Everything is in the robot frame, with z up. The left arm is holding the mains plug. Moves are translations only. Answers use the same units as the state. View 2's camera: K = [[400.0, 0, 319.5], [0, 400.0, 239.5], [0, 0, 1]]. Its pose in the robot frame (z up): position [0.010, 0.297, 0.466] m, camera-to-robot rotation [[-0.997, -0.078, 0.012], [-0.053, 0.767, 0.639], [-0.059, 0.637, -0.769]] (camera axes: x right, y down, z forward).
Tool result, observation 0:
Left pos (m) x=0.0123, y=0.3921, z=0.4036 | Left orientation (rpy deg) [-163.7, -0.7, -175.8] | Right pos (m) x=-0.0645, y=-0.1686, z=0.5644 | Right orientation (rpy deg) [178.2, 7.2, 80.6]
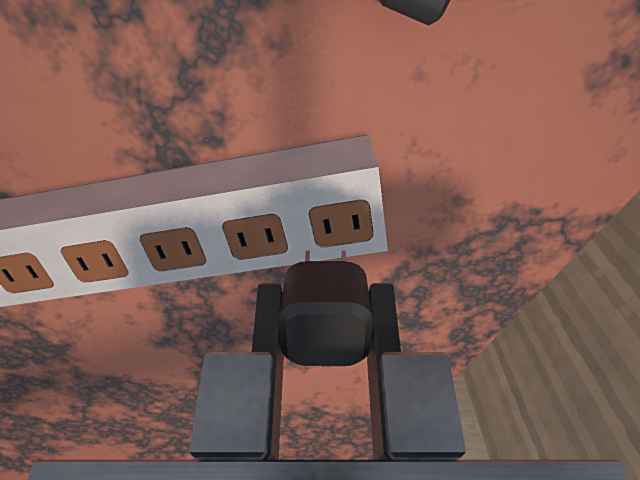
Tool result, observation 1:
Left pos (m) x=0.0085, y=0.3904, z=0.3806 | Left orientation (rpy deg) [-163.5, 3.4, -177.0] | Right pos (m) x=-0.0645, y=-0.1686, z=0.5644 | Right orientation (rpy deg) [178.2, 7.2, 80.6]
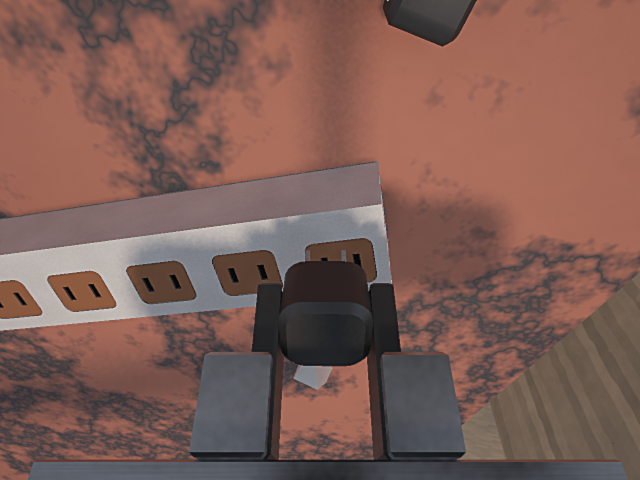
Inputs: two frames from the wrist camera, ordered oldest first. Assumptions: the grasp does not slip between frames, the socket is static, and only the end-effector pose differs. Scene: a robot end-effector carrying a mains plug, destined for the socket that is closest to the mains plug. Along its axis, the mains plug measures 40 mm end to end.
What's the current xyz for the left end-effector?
x=0.0085, y=0.3904, z=0.3806
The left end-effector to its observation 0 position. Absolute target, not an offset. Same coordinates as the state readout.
x=0.0123, y=0.3921, z=0.4036
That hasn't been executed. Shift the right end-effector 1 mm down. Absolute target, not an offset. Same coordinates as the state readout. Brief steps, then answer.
Now at x=-0.0645, y=-0.1686, z=0.5644
Move by x=0.0000, y=0.0000, z=-0.0010
x: -0.0645 + 0.0000 = -0.0645
y: -0.1686 + 0.0000 = -0.1686
z: 0.5644 - 0.0010 = 0.5634
So: x=-0.0645, y=-0.1686, z=0.5634
